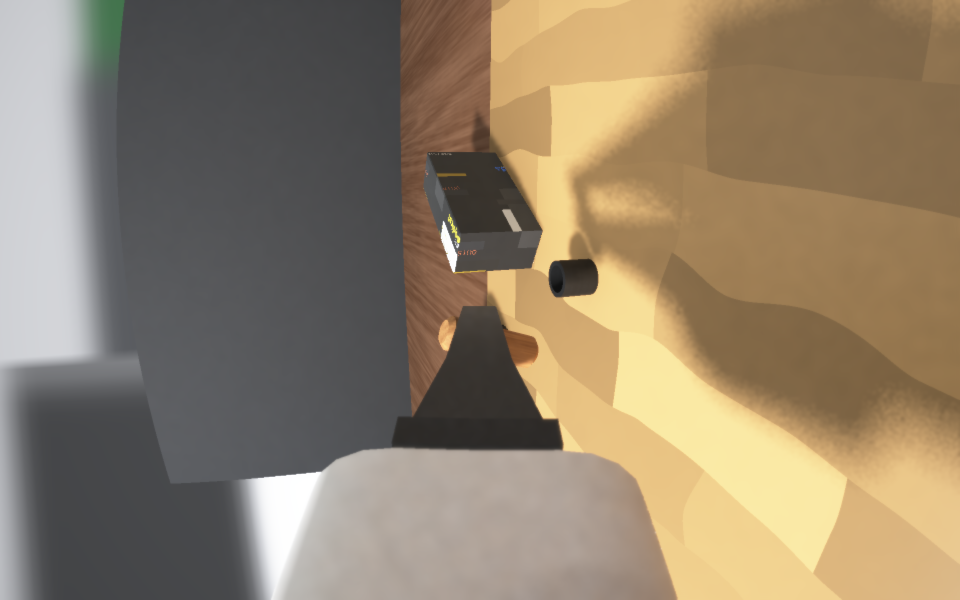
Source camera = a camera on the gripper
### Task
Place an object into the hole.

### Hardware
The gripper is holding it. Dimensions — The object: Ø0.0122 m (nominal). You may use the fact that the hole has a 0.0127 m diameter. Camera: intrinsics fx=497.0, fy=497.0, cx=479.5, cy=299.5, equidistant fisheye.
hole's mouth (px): [556, 279]
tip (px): [532, 353]
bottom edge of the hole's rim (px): [558, 292]
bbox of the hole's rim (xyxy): [550, 265, 563, 292]
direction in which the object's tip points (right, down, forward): [0.88, 0.25, 0.40]
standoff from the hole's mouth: 30.0 mm
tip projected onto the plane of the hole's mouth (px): [600, 343]

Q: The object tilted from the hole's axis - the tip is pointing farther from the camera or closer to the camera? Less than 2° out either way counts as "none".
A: farther

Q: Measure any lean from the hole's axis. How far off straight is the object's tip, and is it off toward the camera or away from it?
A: 8°, away from the camera

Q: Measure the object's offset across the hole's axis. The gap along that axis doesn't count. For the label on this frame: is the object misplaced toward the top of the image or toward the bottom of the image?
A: Bottom

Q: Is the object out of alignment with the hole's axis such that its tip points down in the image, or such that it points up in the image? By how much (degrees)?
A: down, 18°

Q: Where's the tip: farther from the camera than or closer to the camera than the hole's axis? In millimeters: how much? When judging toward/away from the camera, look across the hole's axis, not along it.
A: closer, 33.3 mm

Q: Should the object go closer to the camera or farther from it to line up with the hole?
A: Farther
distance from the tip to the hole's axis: 44.3 mm
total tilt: 20°
